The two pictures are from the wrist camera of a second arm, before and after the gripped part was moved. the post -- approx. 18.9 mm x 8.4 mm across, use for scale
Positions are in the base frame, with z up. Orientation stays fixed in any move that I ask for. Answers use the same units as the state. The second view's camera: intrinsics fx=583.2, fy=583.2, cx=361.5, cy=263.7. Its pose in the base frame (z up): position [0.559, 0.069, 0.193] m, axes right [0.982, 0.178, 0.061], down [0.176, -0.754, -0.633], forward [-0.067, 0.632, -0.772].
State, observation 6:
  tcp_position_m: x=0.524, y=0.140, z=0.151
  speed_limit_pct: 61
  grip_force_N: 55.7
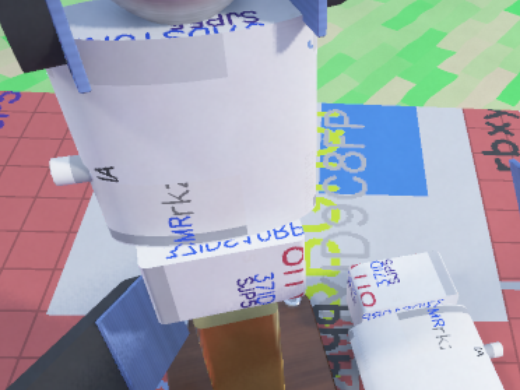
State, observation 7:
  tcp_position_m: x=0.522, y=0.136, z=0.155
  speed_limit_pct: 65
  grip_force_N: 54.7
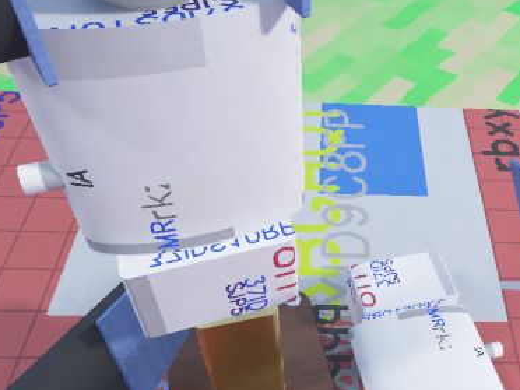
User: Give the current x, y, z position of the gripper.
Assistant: x=0.522, y=0.136, z=0.155
